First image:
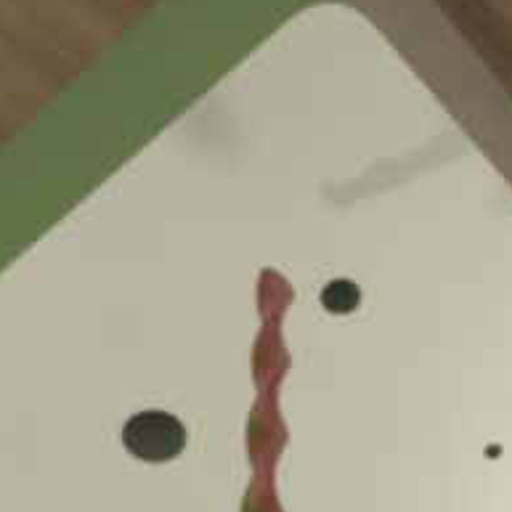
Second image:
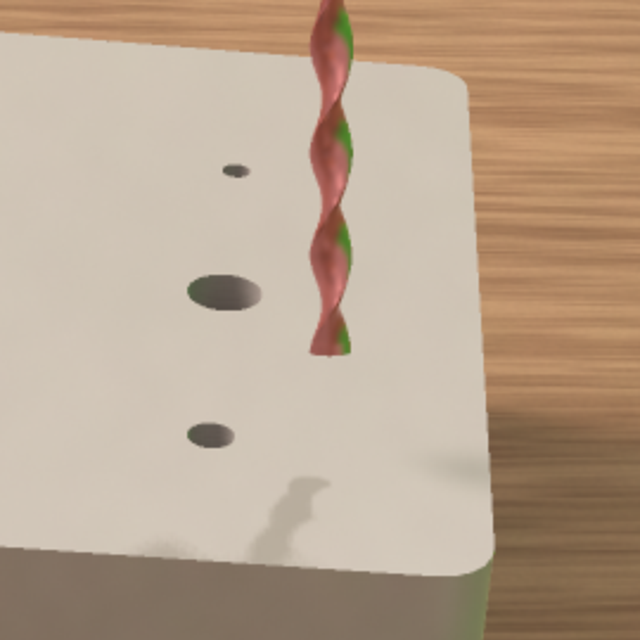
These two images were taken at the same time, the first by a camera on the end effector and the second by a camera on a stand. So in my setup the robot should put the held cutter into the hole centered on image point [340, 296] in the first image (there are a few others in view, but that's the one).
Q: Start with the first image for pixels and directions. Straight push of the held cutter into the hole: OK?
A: No. Tilt the held cutter's back end 3.4° right and 7.6° to the near side, pivoting on its leading end. Shift the held cutter 5 mm right and 7 mm to the far side. Then guide it straight in.
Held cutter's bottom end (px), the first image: (276, 279)
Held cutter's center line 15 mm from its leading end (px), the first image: (269, 410)
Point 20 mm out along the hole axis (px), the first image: (355, 434)
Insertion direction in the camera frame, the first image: [0.00, -0.61, 0.79]
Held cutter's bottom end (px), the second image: (330, 352)
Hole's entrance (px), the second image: (211, 435)
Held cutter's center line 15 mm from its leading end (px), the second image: (331, 160)
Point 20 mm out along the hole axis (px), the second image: (224, 198)
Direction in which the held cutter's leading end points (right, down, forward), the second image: [-0.02, 0.89, 0.45]
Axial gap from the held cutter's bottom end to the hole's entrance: 8 mm
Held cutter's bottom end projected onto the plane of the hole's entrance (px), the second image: (322, 442)
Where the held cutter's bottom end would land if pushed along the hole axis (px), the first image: (274, 232)
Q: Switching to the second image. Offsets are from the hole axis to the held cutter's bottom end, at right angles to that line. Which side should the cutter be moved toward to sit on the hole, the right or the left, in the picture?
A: left
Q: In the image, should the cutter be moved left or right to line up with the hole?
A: Left
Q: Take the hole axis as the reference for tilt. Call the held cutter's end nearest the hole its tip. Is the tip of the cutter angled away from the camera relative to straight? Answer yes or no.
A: no
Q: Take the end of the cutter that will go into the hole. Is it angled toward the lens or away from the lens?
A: Toward the lens
